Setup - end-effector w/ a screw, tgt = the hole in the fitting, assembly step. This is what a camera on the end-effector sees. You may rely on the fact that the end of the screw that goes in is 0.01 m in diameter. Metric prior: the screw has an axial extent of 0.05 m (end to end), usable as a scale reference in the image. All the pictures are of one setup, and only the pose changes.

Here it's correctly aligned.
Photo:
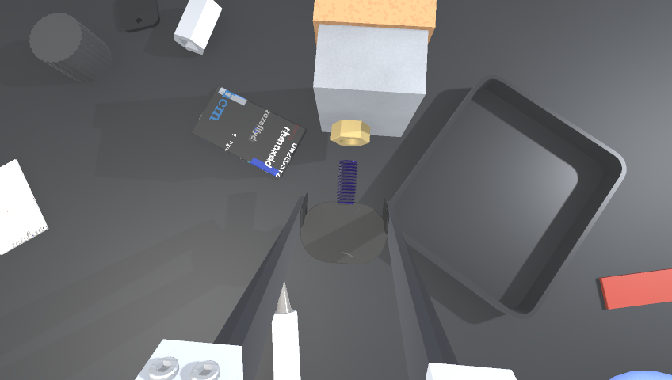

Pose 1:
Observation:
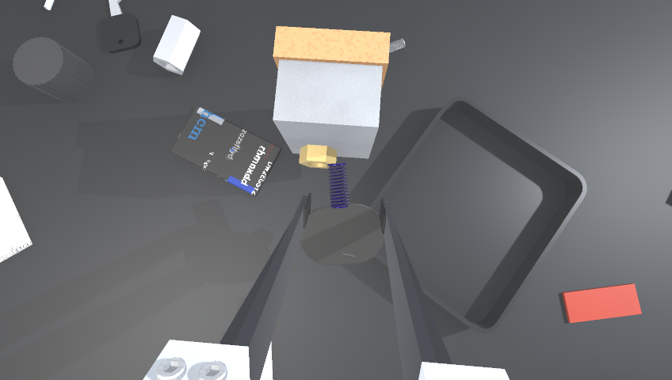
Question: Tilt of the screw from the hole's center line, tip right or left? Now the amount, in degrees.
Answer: left, 9°
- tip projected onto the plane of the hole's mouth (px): [337, 160]
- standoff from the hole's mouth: 1.4 mm

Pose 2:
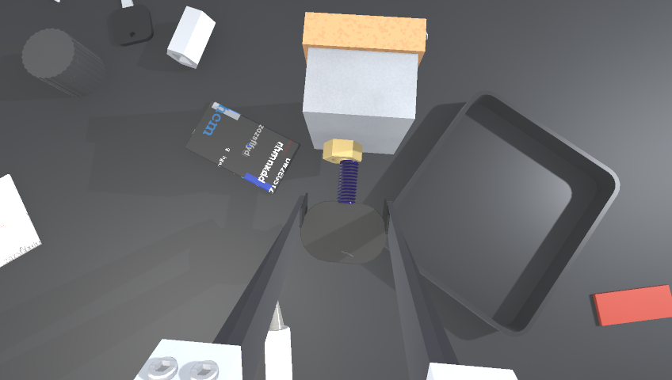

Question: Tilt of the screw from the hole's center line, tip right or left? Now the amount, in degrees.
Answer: right, 1°
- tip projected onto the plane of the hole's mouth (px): [349, 160]
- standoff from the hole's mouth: 0.7 mm

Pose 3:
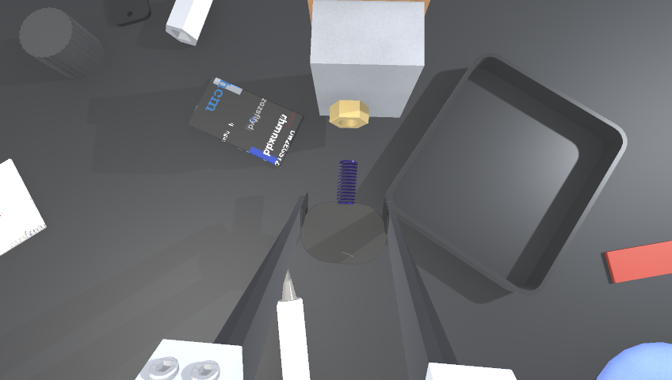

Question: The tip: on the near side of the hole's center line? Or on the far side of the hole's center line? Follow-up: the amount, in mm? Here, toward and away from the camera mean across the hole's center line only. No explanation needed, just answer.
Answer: far side, 3.2 mm

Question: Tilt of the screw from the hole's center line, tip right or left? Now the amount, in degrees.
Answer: right, 2°
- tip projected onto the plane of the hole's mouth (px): [349, 125]
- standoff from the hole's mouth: 19.4 mm

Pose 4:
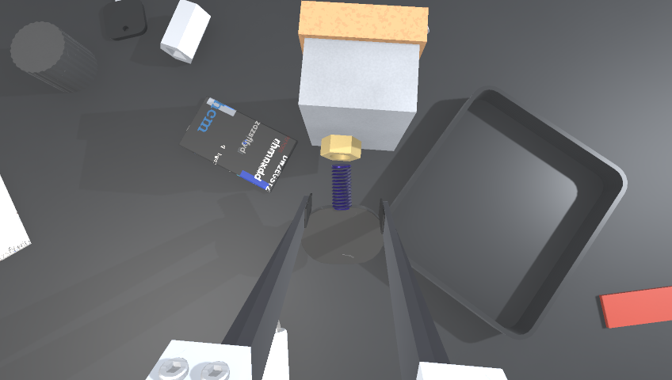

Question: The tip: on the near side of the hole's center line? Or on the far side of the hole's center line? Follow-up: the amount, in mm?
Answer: near side, 1.1 mm

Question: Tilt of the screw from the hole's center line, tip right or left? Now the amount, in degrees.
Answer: left, 5°
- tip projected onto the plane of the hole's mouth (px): [341, 156]
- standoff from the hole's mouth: 4.1 mm

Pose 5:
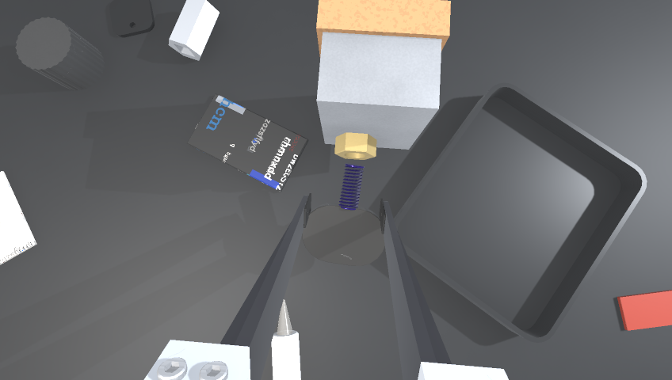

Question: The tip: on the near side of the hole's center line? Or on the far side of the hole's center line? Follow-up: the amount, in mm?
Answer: far side, 3.9 mm

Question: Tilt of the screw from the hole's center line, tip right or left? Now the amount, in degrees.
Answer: right, 5°
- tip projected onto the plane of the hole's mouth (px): [355, 157]
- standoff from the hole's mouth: 3.7 mm

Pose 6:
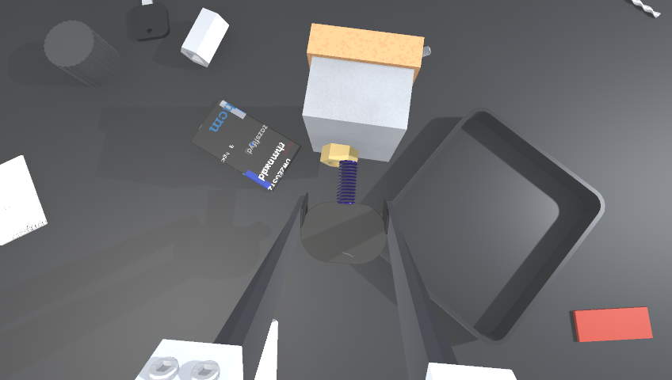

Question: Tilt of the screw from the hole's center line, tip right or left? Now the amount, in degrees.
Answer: left, 4°
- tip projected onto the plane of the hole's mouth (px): [348, 161]
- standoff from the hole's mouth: 0.5 mm

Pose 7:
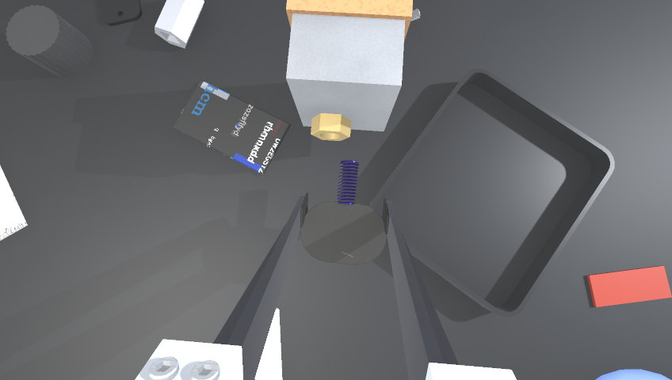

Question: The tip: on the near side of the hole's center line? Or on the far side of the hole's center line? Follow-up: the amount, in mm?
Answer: far side, 4.0 mm

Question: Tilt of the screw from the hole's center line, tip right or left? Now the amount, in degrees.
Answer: right, 1°
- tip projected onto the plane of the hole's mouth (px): [351, 139]
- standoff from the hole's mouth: 11.7 mm
